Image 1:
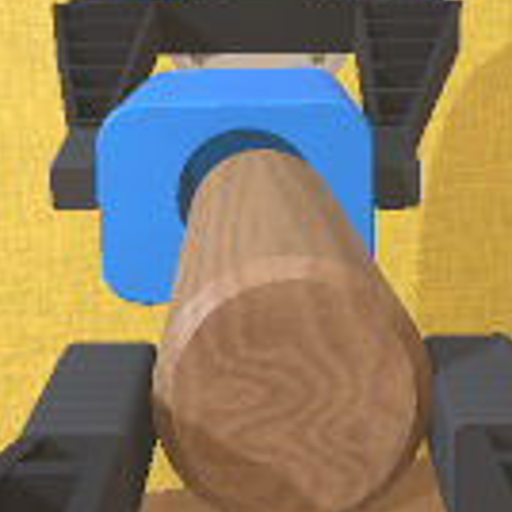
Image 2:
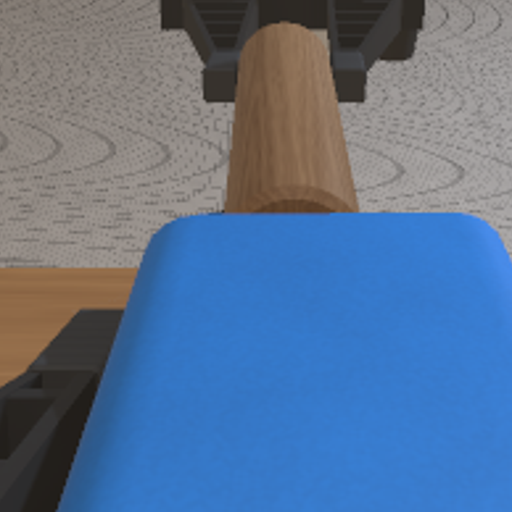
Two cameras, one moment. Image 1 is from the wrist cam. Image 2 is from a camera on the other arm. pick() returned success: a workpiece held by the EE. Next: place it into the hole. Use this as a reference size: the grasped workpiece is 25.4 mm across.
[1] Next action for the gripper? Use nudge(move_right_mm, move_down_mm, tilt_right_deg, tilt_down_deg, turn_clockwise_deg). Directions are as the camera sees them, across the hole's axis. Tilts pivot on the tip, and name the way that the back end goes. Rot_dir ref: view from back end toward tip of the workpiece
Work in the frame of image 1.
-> nudge(-3.0, -0.5, -1, 3, 0)
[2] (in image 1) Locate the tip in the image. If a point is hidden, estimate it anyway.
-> x=262, y=221
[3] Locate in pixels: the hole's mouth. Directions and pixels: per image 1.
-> x=246, y=196
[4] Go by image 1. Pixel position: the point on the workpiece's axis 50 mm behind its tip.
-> x=273, y=283
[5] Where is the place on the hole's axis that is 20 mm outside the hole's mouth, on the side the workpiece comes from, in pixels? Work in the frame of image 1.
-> x=245, y=218
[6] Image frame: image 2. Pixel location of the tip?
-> x=293, y=253
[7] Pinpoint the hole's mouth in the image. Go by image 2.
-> x=313, y=318
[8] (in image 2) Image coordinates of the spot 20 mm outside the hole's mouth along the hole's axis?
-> x=310, y=251
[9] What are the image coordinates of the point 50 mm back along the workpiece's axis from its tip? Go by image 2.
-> x=287, y=134
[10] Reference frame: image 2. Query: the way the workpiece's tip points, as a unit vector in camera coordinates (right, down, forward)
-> [0.07, 0.43, -0.90]
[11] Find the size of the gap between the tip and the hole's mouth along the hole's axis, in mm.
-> 20.3 mm
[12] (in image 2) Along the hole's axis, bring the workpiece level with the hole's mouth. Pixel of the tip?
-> x=293, y=321
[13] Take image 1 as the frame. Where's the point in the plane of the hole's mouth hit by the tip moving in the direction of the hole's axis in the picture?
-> x=262, y=199
